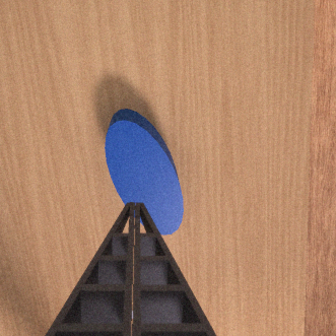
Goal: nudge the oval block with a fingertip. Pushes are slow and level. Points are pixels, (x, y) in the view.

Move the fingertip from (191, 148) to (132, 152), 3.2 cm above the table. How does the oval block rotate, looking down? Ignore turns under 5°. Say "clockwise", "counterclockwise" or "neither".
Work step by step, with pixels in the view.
In the view, it goes mostly left.
The center of mass is at (145, 171). Projected to the push's height, it's at (145, 176).
The push's line passes above the center of mass.
Pushing left, above the center of mass, turns it counterclockwise.
Answer: counterclockwise
